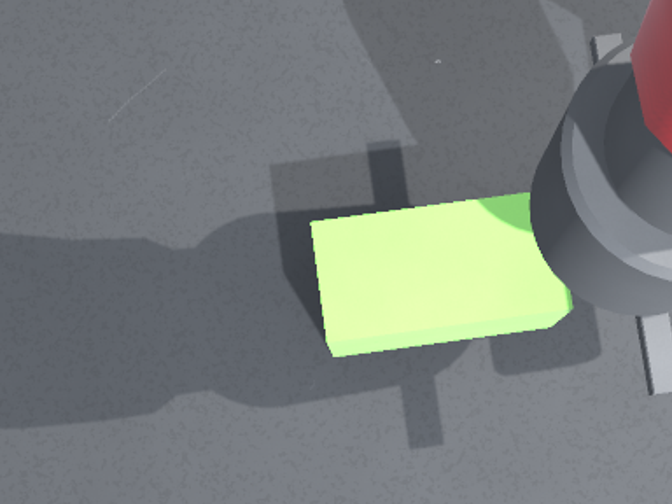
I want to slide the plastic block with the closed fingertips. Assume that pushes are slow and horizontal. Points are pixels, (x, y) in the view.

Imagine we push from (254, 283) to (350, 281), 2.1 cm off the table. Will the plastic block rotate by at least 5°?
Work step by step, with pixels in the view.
In the view, it goes mostly right.
The center of mass is at (437, 277).
The push's line passes through the center of mass.
Pushing right, through the center of mass, slides it with almost no turn.
Answer: No
